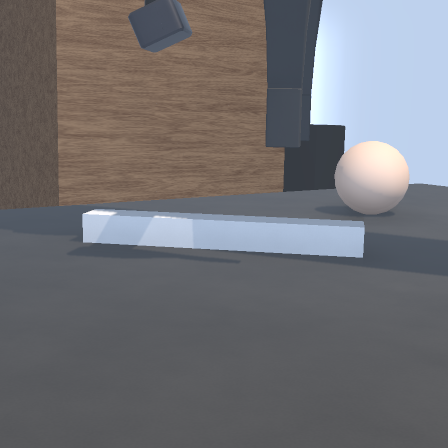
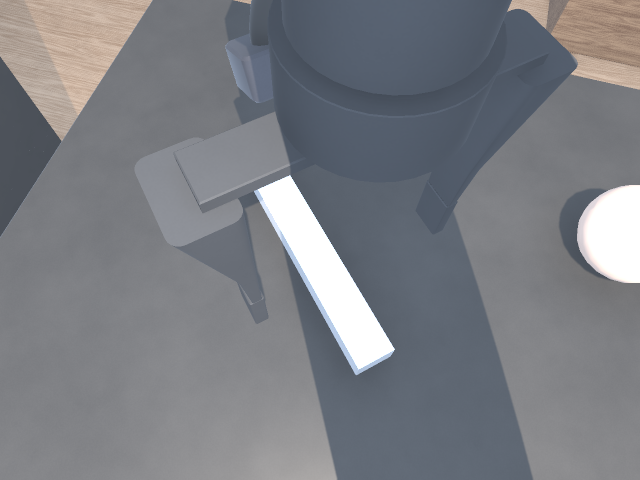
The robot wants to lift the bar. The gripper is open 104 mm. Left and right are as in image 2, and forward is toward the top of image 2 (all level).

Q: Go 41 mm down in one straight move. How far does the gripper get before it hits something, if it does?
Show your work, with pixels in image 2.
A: Path of the gripper's tip: (346, 261) to (341, 287)
Height above the table: 68 mm to 27 mm
Nothing is in the way.
Answer: All the way
